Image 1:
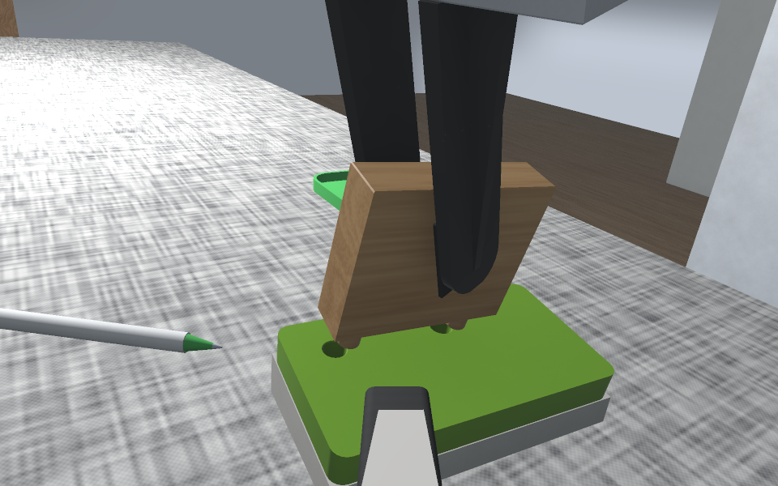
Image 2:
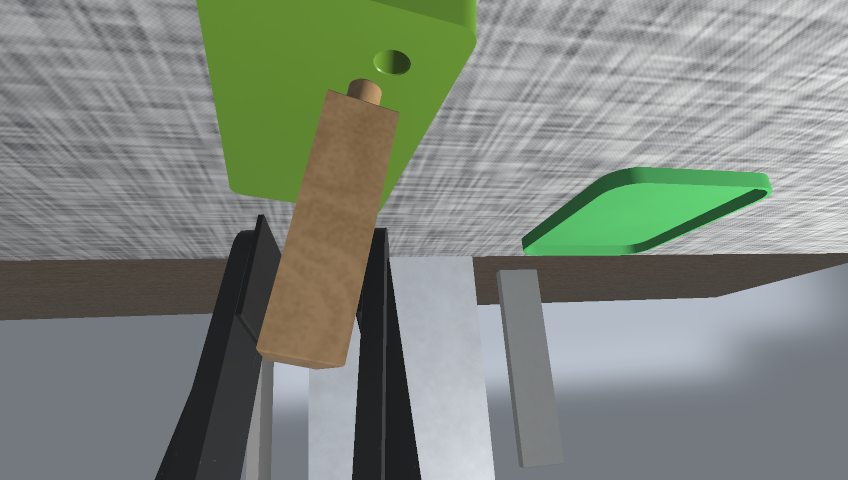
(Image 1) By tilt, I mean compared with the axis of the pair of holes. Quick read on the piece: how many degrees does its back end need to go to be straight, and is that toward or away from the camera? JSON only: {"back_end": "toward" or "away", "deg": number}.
{"back_end": "away", "deg": 4}
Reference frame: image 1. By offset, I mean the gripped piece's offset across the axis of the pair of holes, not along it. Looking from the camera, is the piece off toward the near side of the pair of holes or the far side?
Near side
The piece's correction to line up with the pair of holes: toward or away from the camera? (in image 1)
Away
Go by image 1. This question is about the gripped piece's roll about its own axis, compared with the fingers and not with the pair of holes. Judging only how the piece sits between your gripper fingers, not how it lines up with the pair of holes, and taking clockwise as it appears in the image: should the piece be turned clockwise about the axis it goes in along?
No
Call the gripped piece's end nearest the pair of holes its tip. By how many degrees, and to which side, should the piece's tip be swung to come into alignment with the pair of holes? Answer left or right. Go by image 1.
7 degrees, right
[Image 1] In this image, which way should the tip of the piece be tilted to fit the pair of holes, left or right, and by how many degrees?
Right, 7 degrees
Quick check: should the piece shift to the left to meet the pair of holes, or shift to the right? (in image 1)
It should shift to the left.
